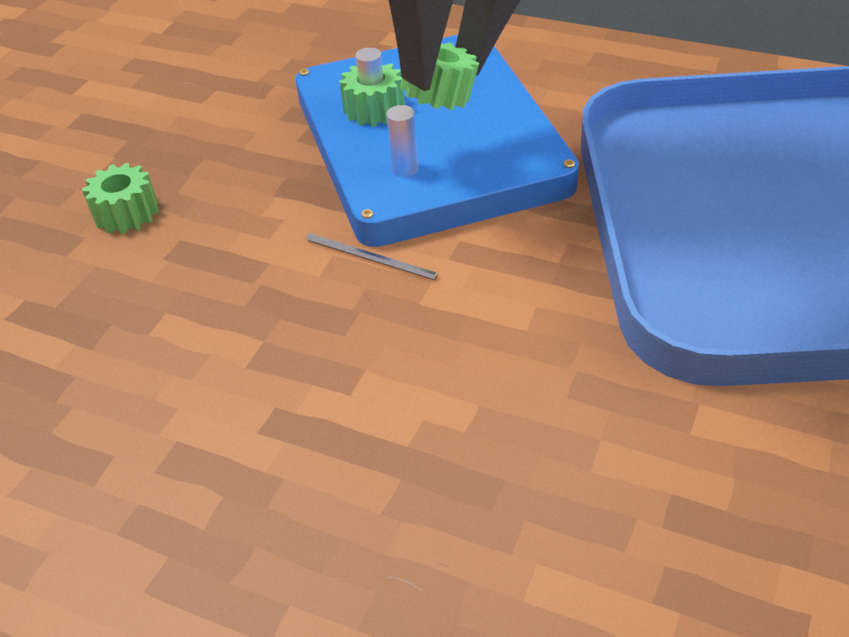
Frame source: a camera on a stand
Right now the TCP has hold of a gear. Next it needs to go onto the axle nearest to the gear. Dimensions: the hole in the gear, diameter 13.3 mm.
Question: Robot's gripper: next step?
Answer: Tilt the gear's rear end 15.8° left and 7.6° closer to the camera, pivoting on its lower end. Shift the gear 15.0 mm left and 3.0 mm closer to the camera. Then push it straight on.
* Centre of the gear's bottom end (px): (434, 93)
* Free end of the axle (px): (400, 112)
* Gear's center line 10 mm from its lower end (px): (440, 70)
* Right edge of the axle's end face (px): (414, 111)
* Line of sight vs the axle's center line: 56.3°
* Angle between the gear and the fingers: 0.0°
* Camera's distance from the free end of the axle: 42.2 cm
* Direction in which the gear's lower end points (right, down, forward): [-0.21, 0.78, 0.60]
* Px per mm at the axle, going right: 2.4
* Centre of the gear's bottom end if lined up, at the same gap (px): (399, 99)
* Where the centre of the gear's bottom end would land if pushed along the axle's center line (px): (435, 106)
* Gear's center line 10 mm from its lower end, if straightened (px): (433, 72)
